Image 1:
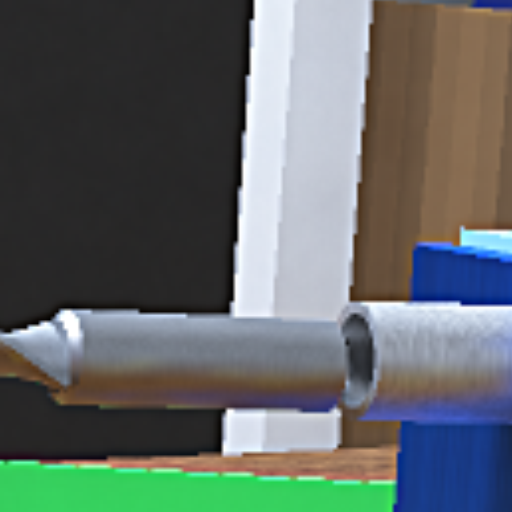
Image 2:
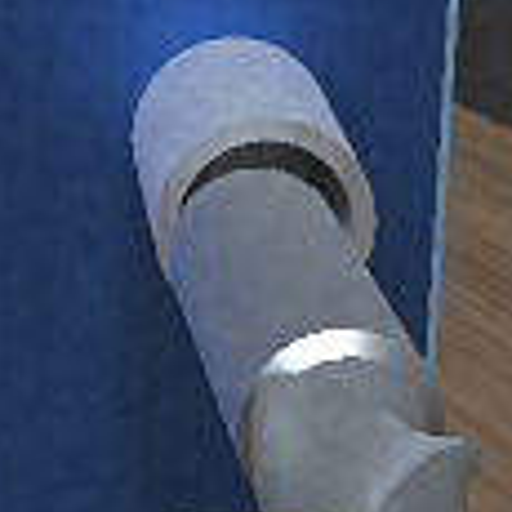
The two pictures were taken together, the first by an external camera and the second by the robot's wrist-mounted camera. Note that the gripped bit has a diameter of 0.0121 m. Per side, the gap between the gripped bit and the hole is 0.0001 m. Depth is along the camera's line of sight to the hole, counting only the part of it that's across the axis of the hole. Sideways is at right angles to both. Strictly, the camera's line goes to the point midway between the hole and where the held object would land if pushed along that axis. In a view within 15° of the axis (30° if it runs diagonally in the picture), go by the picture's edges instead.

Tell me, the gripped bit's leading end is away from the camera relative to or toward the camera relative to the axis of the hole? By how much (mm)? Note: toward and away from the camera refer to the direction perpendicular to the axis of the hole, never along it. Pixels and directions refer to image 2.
Away, 1 mm

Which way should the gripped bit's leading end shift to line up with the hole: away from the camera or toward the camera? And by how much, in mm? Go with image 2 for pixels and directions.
Toward, 1 mm

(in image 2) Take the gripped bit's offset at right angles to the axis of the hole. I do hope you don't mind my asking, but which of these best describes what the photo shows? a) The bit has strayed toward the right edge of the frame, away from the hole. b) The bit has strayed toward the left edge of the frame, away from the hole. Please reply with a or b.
b
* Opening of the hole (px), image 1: (353, 360)
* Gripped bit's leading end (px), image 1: (334, 366)
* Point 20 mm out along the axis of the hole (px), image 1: (213, 356)
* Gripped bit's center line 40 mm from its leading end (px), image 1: (52, 356)
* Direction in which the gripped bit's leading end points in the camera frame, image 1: [0.93, 0.02, 0.36]
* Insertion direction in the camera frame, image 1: [0.95, 0.01, 0.33]
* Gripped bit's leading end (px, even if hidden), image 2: (251, 247)
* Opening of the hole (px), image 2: (264, 225)
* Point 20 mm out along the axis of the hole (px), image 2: (296, 312)
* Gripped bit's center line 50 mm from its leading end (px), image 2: (375, 501)
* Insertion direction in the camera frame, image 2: [0.00, -0.35, 0.94]
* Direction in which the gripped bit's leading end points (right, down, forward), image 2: [-0.04, -0.34, 0.94]
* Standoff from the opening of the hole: 2 mm
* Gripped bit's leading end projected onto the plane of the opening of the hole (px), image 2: (248, 239)
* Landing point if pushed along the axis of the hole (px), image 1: (349, 367)
